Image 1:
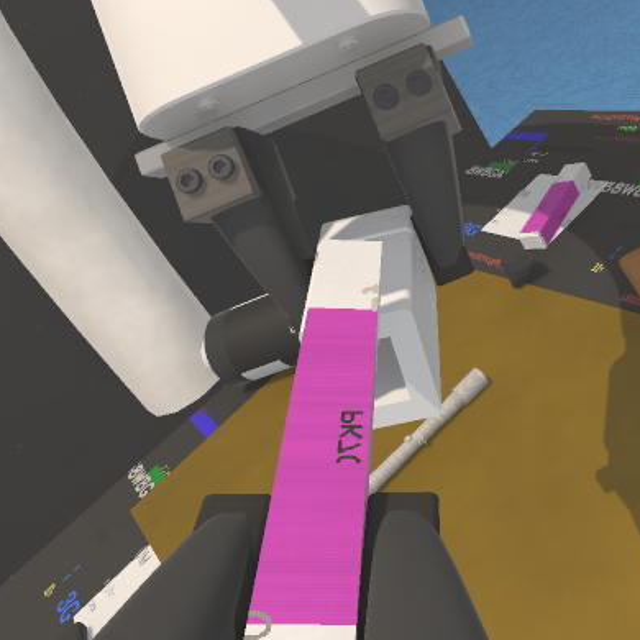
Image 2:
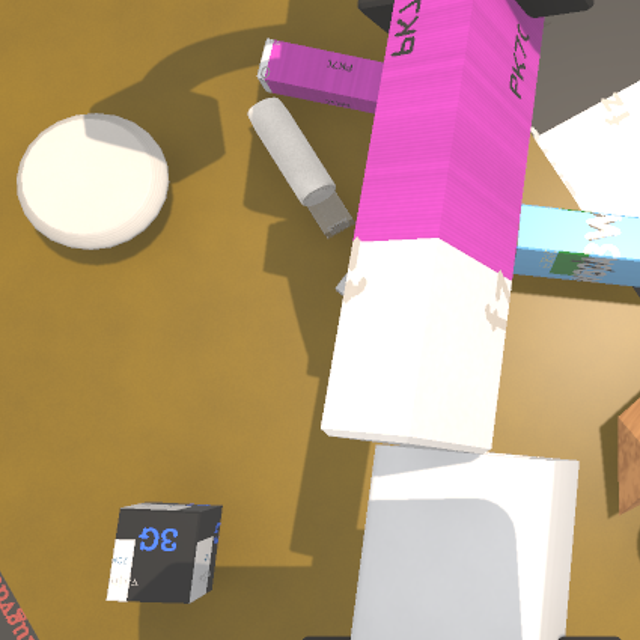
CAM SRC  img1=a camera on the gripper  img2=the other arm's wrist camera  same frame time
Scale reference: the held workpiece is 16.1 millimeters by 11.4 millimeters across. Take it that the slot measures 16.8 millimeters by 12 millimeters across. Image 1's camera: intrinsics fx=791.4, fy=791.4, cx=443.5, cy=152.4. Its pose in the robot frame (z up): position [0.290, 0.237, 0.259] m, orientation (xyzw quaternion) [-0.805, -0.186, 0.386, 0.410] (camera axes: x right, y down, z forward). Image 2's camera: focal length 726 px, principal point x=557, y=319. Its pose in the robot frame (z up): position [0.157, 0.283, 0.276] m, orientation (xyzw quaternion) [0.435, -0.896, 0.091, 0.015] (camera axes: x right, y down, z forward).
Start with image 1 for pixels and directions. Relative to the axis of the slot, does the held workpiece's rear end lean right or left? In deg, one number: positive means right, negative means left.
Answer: 0.0

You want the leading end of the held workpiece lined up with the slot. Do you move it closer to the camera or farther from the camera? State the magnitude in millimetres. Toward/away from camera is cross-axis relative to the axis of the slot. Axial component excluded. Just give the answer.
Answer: 24 mm farther

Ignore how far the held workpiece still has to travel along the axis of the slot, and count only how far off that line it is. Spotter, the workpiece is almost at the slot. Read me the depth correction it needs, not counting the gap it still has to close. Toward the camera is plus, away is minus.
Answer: -24 mm

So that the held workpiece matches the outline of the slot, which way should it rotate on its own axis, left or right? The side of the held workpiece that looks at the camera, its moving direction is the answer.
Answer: left

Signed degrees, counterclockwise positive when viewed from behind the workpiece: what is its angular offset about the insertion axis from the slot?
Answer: -16.7

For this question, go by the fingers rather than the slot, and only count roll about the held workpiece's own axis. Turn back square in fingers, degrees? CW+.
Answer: -2.9°

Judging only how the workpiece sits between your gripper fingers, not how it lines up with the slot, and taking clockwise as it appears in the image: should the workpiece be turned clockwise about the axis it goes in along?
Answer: No

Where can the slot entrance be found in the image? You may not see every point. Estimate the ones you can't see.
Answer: x=372, y=374

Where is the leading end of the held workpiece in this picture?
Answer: x=351, y=273

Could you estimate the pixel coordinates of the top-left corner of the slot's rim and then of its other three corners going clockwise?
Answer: x=332, y=349, x=390, y=336, x=410, y=399, x=355, y=411

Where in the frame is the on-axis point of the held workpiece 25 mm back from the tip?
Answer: x=340, y=362

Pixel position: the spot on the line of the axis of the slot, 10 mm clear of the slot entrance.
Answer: x=370, y=409

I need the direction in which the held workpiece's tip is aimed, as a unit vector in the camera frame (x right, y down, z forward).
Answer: [-0.03, -0.45, 0.89]

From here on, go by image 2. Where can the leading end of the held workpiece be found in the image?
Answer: x=409, y=445

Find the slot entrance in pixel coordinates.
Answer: x=487, y=453

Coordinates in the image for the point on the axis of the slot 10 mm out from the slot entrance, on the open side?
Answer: x=495, y=384

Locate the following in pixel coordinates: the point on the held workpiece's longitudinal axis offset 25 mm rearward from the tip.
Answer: x=441, y=231

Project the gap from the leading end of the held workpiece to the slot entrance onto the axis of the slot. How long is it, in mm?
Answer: 0 mm

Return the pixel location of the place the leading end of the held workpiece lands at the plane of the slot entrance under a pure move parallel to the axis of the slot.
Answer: x=409, y=449

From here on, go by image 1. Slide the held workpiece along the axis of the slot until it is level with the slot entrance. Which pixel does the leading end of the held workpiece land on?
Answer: x=351, y=272

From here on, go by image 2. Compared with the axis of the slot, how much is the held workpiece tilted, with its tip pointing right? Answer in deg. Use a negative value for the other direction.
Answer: -1.3
